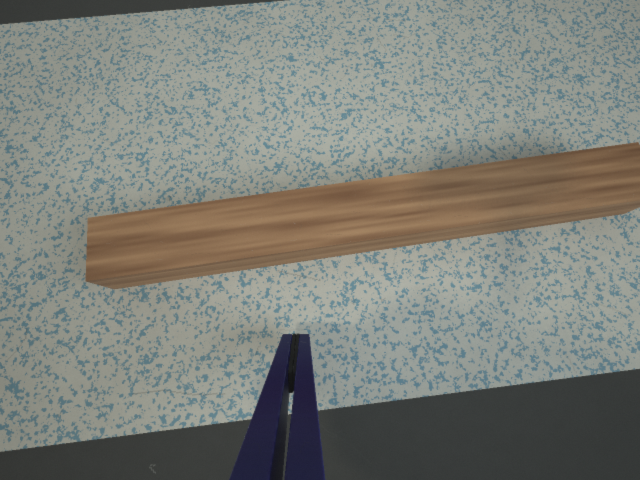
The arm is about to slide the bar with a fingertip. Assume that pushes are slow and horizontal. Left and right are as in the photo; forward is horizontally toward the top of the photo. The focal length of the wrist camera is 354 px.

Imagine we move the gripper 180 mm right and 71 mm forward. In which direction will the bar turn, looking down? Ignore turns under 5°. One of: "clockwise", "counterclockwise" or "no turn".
no turn
